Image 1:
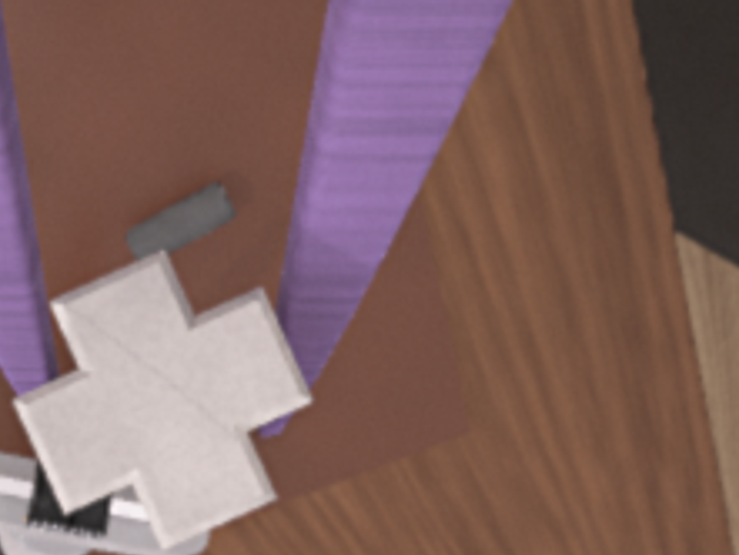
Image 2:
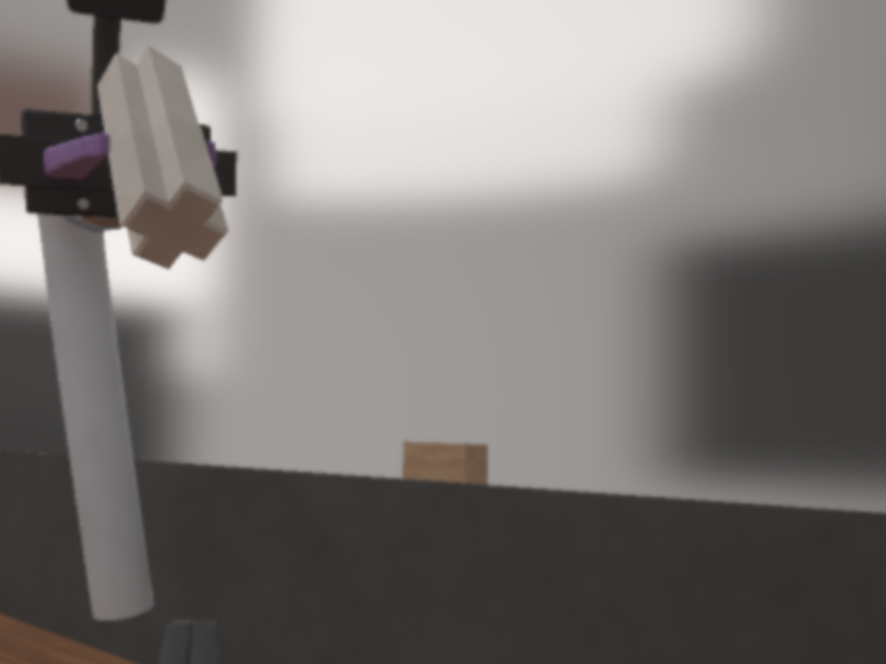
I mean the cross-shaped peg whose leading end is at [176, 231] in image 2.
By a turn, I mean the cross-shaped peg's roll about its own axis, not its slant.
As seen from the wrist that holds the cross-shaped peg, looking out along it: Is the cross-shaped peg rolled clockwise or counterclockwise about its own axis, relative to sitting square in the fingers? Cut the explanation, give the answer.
counterclockwise

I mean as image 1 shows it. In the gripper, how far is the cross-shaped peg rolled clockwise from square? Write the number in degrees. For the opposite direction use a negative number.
-24.9

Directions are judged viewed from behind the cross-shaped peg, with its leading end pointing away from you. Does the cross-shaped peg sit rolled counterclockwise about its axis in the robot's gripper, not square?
yes

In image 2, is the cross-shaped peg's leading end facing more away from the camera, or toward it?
toward

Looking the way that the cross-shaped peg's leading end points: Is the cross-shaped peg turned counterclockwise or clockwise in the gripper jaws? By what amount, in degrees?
24.9° counterclockwise
